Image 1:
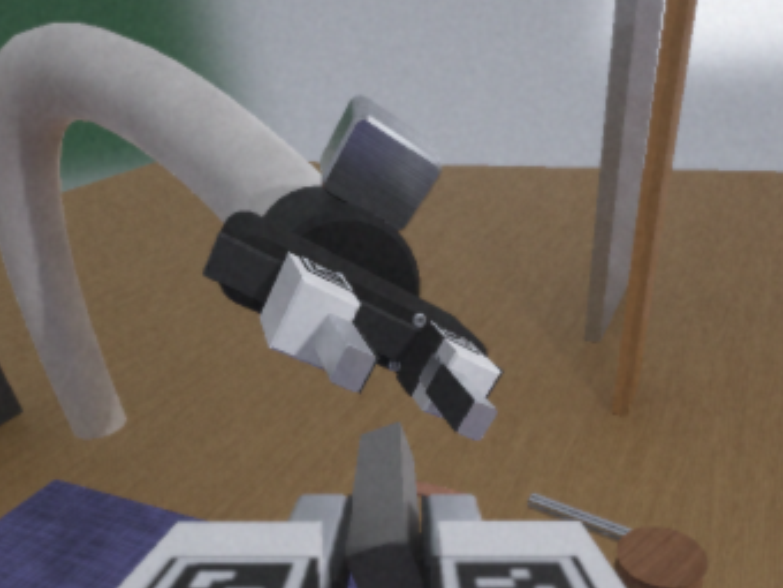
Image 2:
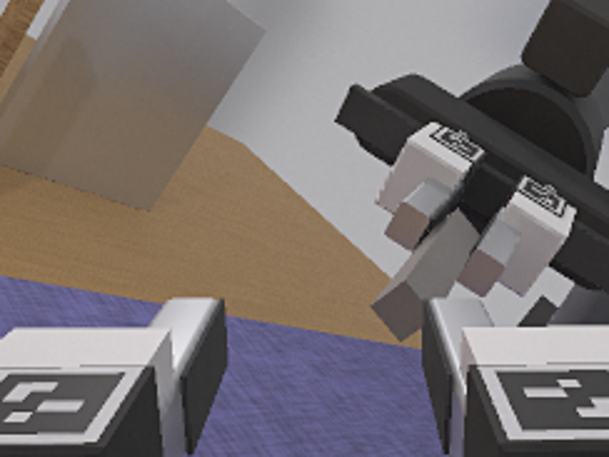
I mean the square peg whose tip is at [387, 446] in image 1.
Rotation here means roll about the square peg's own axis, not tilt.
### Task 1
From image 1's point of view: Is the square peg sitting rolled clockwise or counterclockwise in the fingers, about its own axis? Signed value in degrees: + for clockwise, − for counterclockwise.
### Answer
-19

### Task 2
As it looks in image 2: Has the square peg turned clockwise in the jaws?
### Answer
yes

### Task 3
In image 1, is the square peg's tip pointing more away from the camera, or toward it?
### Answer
away

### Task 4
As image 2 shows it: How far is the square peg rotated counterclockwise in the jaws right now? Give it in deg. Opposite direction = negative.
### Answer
-19
